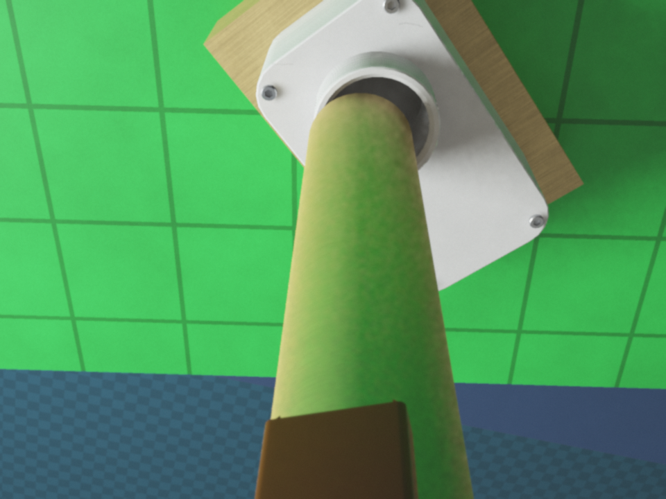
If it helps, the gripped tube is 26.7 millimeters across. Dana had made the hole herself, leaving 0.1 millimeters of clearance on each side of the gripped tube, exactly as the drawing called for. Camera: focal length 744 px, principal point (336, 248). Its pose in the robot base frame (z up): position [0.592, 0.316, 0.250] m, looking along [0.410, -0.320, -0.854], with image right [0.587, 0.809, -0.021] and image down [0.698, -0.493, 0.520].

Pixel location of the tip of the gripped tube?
(360, 143)
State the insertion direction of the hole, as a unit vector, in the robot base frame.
[0.00, 0.00, -1.00]
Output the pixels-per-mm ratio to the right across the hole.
3.9
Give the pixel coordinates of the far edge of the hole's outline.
(378, 177)
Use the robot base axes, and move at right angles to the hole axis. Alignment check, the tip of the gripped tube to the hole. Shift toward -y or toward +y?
+y
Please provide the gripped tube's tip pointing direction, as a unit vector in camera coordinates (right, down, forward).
[0.02, -0.52, 0.85]
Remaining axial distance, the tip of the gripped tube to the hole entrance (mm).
1.4 mm
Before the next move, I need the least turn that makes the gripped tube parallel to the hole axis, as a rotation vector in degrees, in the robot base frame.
[0, 0, 0]
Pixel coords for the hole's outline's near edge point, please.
(374, 78)
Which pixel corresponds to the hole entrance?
(376, 129)
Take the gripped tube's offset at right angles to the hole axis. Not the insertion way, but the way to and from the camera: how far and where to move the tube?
2.9 mm closer to the camera
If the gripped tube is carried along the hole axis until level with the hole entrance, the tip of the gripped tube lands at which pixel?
(360, 140)
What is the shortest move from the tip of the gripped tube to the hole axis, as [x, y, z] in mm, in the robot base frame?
[-0.1, 5.2, 0.0]
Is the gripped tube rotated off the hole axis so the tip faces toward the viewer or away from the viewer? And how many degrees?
0°
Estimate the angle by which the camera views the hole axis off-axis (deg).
22°
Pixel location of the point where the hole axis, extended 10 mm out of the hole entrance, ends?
(377, 145)
